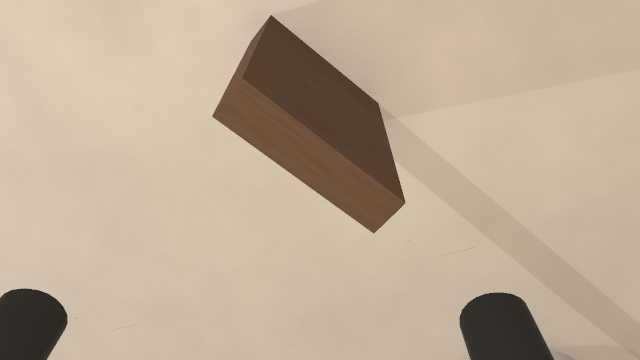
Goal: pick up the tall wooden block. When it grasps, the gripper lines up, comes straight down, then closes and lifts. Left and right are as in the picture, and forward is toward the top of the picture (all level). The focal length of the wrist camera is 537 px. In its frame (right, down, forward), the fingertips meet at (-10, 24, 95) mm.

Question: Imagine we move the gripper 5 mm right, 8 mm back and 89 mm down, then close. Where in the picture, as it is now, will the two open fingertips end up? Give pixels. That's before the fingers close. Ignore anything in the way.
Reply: (200, 147) and (409, 148)

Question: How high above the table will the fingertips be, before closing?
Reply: 94 mm

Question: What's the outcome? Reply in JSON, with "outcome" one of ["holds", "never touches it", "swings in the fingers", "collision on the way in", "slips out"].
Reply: {"outcome": "slips out"}
